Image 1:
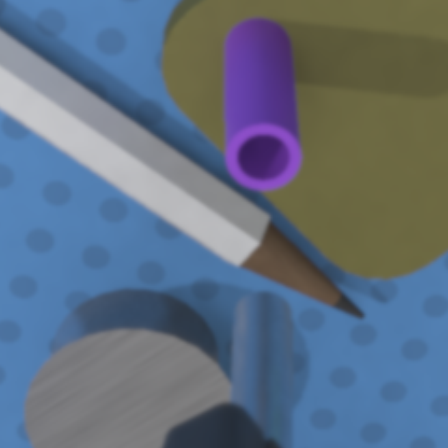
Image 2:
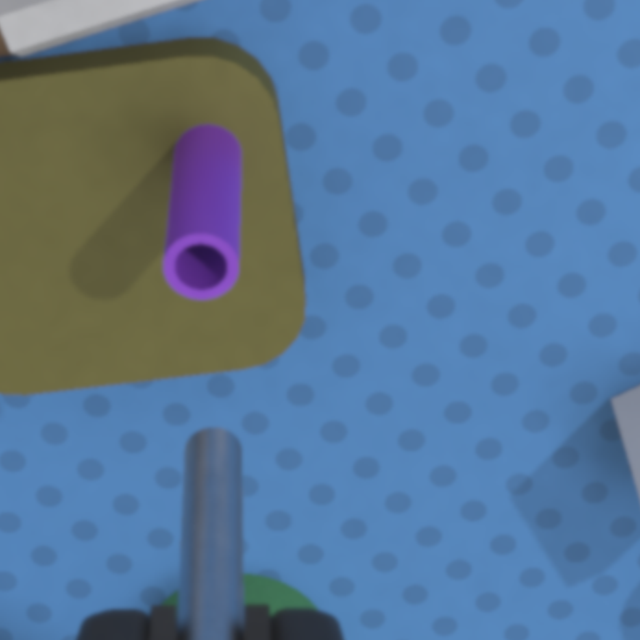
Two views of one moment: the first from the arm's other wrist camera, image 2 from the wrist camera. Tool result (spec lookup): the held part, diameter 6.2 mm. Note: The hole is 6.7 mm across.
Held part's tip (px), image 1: (263, 315)
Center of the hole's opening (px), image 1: (263, 157)
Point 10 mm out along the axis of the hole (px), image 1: (265, 197)
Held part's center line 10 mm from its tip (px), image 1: (262, 370)
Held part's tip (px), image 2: (213, 451)
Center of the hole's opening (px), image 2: (201, 267)
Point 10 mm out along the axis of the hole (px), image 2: (198, 308)
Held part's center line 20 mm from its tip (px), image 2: (211, 566)
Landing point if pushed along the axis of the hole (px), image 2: (221, 270)
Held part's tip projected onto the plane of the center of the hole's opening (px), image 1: (255, 140)
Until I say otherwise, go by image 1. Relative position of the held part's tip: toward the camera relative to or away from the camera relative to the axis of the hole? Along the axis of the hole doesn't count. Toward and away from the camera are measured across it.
Toward
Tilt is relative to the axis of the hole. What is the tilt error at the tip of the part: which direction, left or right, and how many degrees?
Right, 2°
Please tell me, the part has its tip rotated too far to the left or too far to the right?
Too far to the right.
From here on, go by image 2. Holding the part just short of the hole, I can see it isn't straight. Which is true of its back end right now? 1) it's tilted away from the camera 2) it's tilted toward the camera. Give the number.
2
